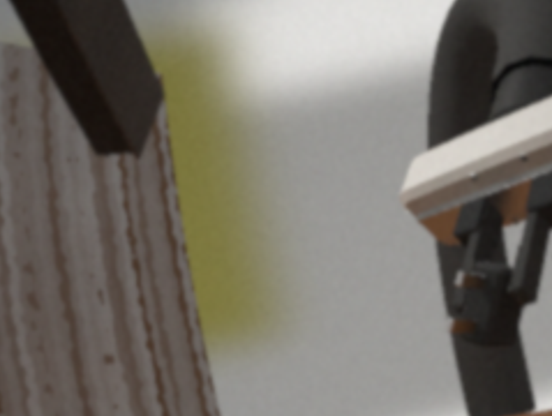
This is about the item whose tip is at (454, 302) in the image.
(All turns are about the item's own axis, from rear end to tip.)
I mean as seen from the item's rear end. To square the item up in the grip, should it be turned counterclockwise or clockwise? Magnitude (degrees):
Clockwise, 27°

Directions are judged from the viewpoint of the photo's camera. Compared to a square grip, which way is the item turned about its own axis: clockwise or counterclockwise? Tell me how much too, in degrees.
Clockwise, 27°

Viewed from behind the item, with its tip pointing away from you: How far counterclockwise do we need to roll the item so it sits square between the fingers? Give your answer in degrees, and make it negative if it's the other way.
-27
